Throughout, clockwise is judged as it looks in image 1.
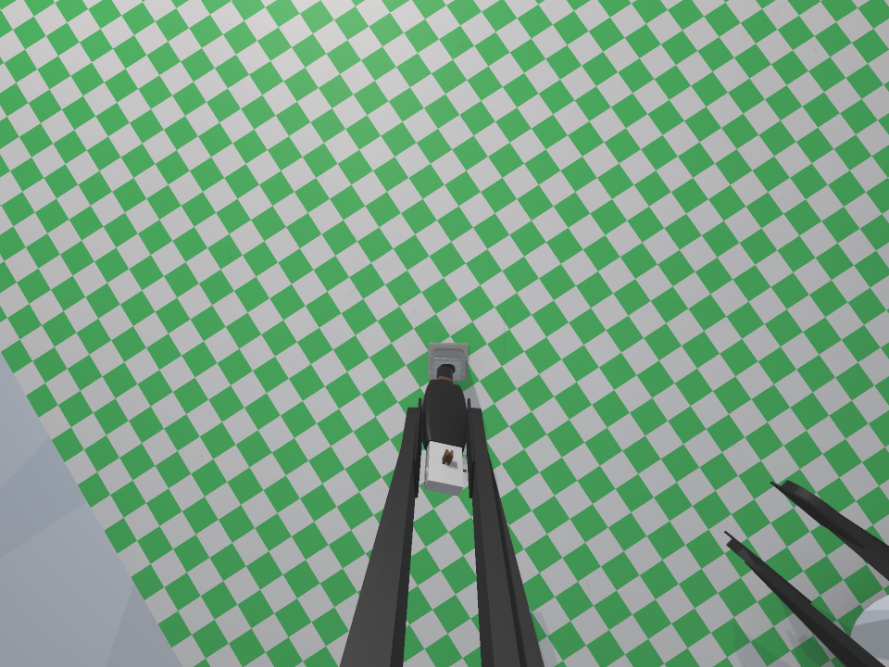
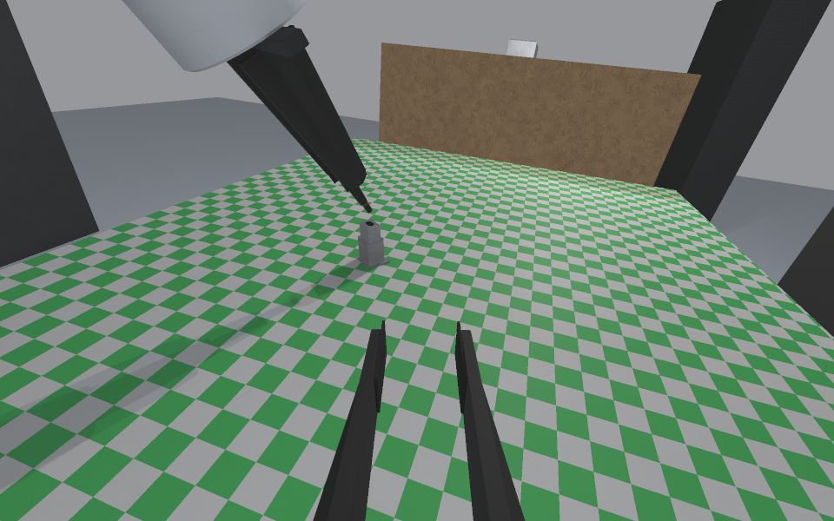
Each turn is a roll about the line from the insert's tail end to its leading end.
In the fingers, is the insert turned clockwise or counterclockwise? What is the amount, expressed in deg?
16° clockwise

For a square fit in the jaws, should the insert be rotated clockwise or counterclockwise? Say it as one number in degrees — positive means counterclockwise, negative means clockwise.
+16

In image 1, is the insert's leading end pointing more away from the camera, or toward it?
away
